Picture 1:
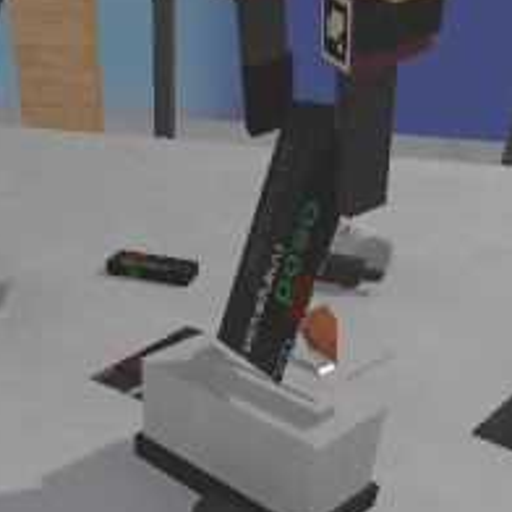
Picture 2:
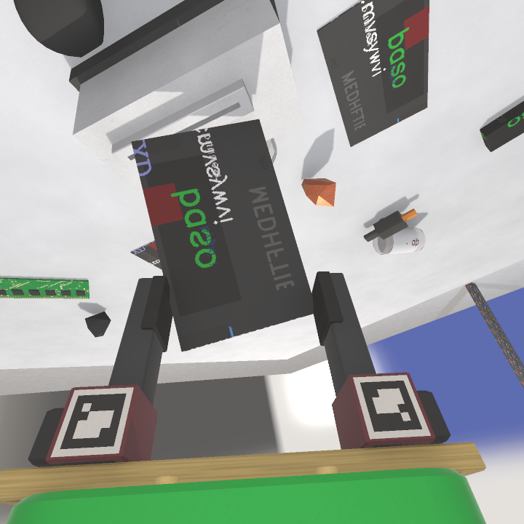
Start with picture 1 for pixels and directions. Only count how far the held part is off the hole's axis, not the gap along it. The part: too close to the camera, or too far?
Too far

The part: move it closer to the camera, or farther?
Closer

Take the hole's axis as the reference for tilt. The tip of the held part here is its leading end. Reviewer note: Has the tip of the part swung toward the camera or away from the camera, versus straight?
The tip has swung 15.4° toward the camera.

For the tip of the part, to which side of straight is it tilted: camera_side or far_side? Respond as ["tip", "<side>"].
["tip", "camera_side"]

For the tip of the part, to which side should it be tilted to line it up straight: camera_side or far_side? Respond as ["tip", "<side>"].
["tip", "far_side"]

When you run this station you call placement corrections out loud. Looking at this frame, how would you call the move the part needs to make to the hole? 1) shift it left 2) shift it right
2

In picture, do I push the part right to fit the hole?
Yes

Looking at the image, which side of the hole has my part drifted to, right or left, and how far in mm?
Left, 6.4 mm

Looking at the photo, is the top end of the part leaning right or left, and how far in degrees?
Right, 14.2°
